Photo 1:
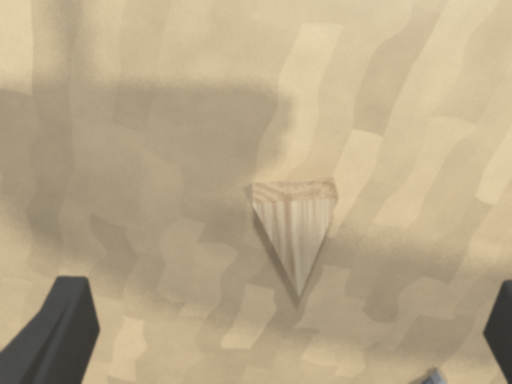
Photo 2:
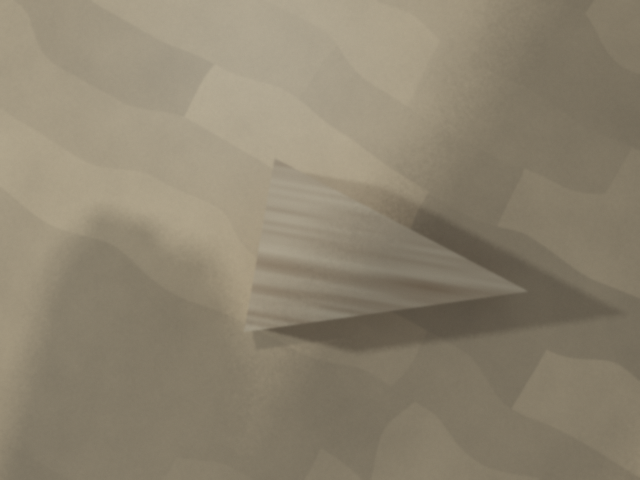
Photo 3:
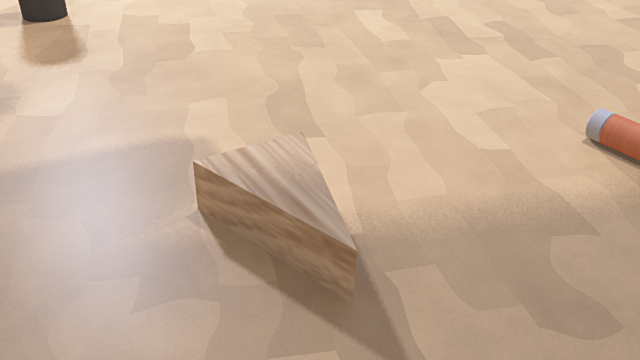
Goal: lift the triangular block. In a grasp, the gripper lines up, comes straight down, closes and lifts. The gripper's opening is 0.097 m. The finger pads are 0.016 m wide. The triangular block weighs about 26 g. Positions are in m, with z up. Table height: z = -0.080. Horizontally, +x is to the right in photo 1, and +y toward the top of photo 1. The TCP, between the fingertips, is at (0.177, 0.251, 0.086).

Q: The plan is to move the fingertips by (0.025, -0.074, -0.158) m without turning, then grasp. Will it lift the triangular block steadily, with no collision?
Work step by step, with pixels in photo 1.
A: Open fingertips: (233, 199) and (393, 201)
Their height above the table: 0.008 m
Way in: clear.
The fingers overlap it by 0.015 m from their tips.
Width at the pads: 0.048 m
Once gripped, the pads press on it about 5° from head-on.
Weight: about 26 g
Center of mass: (295, 224), 0.018 m horizontally from the middle of where it's gripped
The pads can hold that.
Answer: Yes.
